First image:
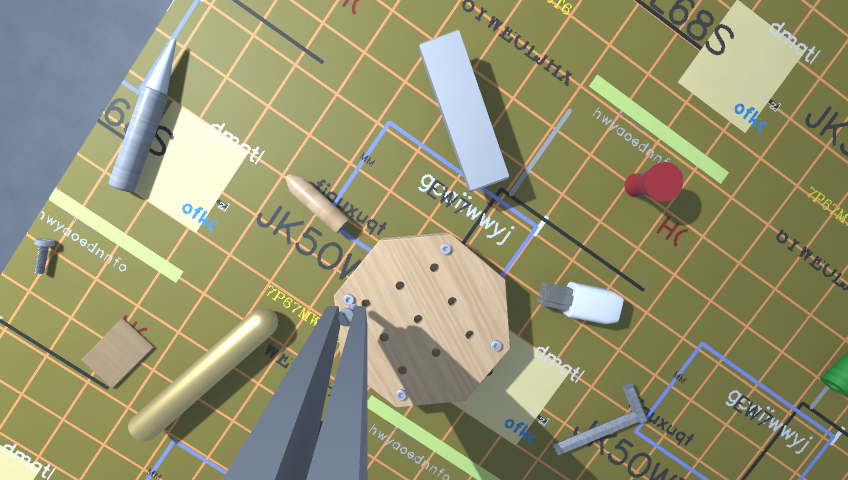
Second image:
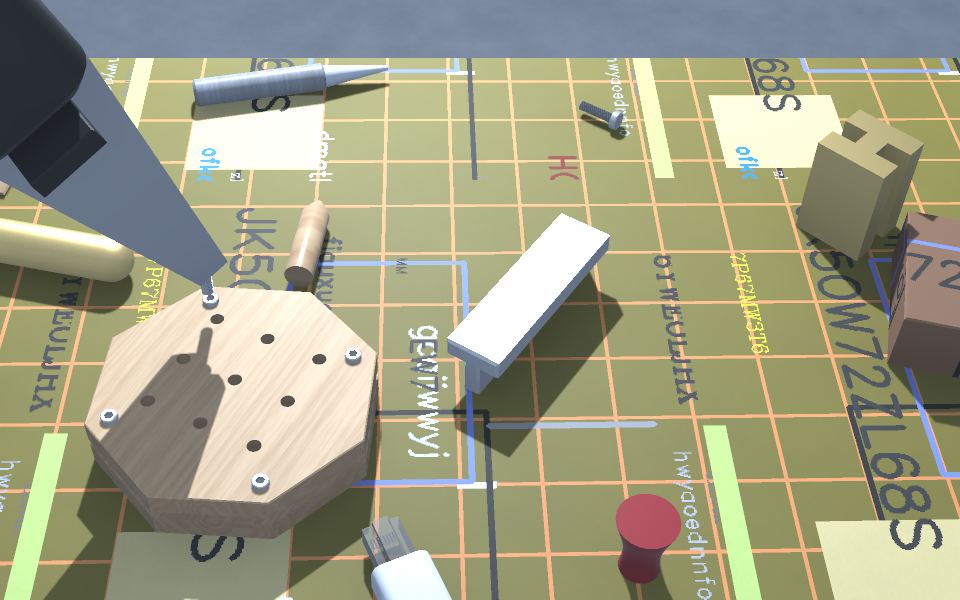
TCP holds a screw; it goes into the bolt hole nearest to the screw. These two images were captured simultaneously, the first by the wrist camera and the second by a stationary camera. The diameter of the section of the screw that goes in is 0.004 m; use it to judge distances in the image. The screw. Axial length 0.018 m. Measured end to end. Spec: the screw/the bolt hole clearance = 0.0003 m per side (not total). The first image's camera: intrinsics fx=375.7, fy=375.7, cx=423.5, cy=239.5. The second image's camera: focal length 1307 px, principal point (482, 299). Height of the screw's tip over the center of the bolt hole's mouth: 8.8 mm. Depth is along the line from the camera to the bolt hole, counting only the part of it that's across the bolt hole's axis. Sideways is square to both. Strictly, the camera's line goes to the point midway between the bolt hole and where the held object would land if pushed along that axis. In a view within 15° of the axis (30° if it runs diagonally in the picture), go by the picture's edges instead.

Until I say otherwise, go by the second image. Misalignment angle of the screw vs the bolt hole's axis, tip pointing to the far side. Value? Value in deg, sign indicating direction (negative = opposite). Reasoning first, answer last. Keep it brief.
If it were straight, the screw would be seen about 45° from end-on
It's seen about 45° from end-on
Its rear end leans 45 - 45 = 0°
Final answer: 0

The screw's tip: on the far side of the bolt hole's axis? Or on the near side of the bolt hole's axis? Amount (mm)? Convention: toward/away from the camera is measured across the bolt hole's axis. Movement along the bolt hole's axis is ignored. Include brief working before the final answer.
The second image: tip at (208, 291), bolt hole at (217, 319)
The first image: tip at (353, 307), bolt hole at (365, 303)
Let g be the gap along the axis, d the offset away from the second image's camera, and s the offset to the right in the second image
s ≈ -1.3 mm
In the second image it looks 9.3 mm out along the axis: 0.69 g + 0.73 d = 9.3
In the first image it looks -4.2 mm across the axis (right is positive): -0.99 d - 0.14 s = -4.2
Solving: g = 8.8 mm, d = 4.4 mm
Final answer: Far side, 4.4 mm
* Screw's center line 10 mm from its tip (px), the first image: (349, 313)
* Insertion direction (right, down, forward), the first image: [-0.02, -0.07, 1.00]
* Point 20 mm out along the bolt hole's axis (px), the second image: (209, 276)
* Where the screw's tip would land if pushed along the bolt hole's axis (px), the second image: (211, 310)
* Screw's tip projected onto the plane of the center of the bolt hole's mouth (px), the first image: (356, 302)
